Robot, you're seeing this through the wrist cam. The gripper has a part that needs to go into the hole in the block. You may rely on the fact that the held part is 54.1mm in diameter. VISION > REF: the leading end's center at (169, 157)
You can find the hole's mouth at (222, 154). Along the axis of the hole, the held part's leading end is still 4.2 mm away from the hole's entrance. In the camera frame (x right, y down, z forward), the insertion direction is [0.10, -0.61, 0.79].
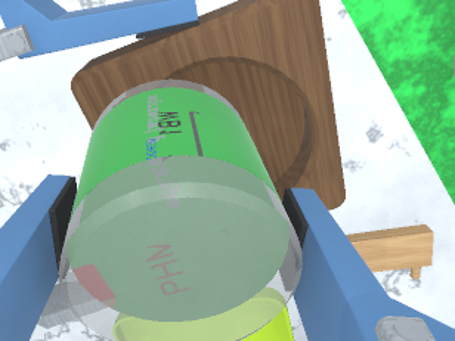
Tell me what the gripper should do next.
Tilt the part's back end 9 deg to the left, pivoting on its leading end. Move the part 18.0 mm to the right. Then push it straight in.
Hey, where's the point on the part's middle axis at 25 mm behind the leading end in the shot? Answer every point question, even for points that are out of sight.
(173, 199)
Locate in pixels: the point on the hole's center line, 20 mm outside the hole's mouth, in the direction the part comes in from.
(222, 184)
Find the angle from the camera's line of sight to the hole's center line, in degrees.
27 deg
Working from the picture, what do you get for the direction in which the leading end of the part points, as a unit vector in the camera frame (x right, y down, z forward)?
[-0.06, -0.63, 0.77]
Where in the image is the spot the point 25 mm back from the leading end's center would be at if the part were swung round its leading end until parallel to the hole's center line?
(160, 197)
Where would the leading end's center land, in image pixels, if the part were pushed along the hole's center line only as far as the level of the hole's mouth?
(171, 152)
